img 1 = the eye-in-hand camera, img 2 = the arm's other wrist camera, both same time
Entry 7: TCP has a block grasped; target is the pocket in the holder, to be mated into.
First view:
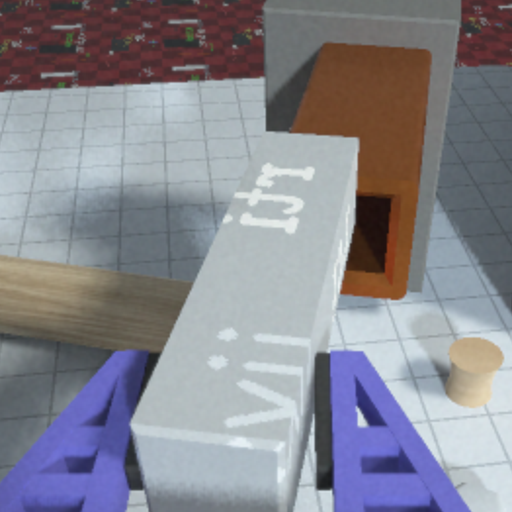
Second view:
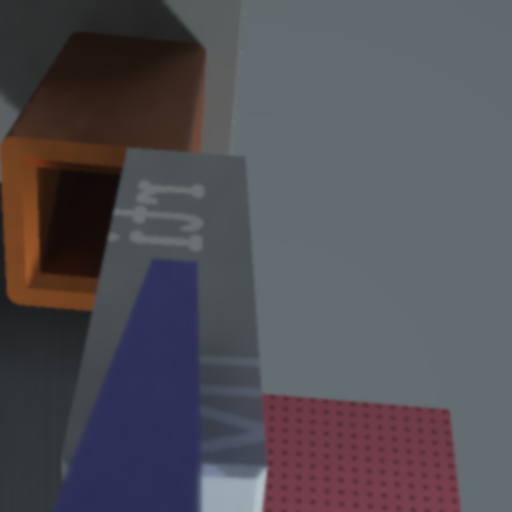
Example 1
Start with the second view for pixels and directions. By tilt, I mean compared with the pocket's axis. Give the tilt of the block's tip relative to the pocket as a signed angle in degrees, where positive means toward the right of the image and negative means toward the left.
-2.0°
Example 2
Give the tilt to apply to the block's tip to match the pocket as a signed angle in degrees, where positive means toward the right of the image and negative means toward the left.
+2.0°
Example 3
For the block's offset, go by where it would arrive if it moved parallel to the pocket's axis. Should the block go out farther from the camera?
Yes
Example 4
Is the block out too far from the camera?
No
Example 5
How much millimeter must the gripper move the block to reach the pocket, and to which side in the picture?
13 mm to the left
